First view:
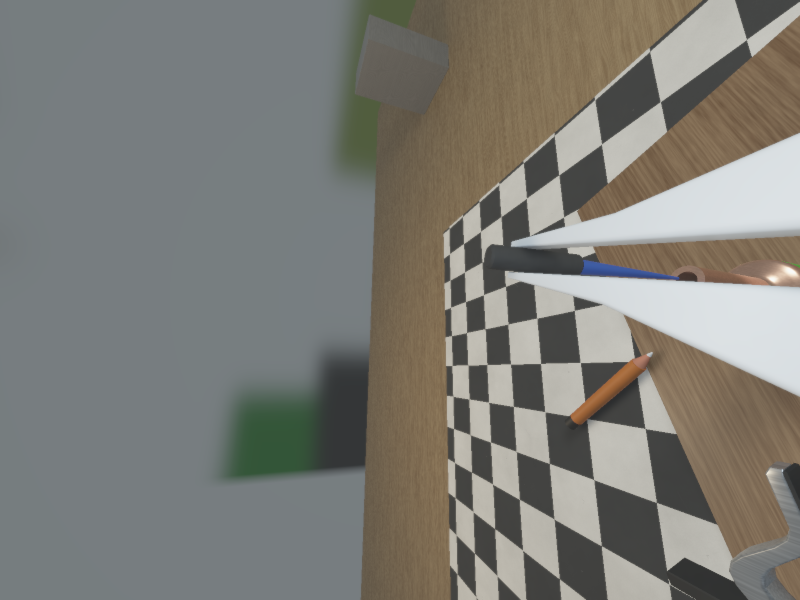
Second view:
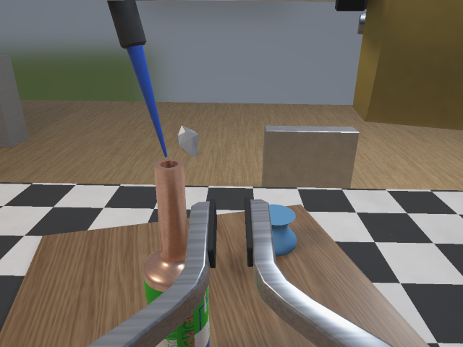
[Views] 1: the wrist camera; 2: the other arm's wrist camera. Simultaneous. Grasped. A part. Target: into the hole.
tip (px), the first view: (677, 278)
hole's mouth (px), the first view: (686, 280)
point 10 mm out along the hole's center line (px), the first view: (670, 278)
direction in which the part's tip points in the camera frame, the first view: [0.99, 0.10, 0.09]
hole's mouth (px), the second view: (169, 164)
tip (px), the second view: (166, 156)
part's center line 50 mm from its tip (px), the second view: (131, 35)
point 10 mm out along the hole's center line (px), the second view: (167, 142)
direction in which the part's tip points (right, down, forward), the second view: [0.21, 0.92, 0.32]
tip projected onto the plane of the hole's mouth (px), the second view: (166, 163)
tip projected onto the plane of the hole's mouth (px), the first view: (682, 279)
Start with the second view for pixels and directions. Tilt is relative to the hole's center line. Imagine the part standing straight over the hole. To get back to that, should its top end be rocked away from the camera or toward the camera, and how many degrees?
Toward the camera, 6 degrees.
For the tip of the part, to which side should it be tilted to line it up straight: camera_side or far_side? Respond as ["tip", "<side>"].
["tip", "far_side"]
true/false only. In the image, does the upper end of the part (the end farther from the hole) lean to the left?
true
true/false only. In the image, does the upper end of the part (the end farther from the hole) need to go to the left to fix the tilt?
false
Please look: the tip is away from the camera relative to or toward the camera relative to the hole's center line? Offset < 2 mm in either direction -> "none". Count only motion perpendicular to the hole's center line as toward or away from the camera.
none
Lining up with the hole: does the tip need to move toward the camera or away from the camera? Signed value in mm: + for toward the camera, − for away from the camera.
1.2
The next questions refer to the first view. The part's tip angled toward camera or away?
toward
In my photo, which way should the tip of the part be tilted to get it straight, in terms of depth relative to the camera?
Away from the camera
